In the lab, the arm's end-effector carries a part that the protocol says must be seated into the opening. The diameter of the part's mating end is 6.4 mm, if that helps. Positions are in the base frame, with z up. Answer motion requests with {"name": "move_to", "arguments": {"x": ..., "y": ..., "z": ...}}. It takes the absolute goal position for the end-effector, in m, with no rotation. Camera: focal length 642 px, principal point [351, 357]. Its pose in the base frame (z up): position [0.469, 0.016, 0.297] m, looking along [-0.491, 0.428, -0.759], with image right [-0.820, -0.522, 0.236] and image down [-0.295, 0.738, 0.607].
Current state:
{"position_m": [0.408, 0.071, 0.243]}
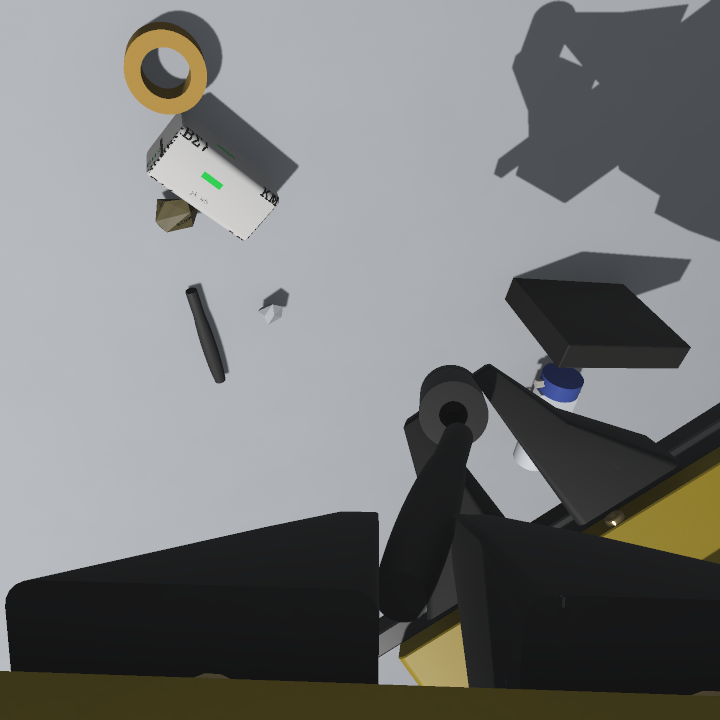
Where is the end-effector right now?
[0.408, 0.071, 0.243]

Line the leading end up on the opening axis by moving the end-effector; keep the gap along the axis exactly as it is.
{"name": "move_to", "arguments": {"x": 0.407, "y": 0.073, "z": 0.244}}

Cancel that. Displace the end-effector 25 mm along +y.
{"name": "move_to", "arguments": {"x": 0.408, "y": 0.096, "z": 0.243}}
